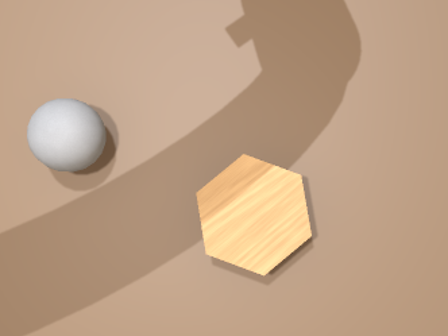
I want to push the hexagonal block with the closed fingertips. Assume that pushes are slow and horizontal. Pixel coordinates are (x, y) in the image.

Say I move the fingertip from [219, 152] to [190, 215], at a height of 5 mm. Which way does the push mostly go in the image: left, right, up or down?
down

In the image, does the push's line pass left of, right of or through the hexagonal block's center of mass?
Left of it

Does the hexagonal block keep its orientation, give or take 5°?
No
